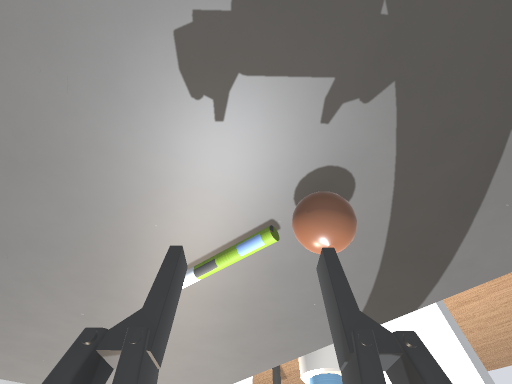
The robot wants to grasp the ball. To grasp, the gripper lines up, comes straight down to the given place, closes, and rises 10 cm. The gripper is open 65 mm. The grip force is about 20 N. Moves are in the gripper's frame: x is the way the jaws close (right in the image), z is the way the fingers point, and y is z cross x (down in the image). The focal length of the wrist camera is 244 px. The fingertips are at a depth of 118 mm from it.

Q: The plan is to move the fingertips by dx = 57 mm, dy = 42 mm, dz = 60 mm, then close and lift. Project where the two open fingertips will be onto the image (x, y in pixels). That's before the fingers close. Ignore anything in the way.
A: (283, 229) and (365, 230)

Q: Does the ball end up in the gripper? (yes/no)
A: yes
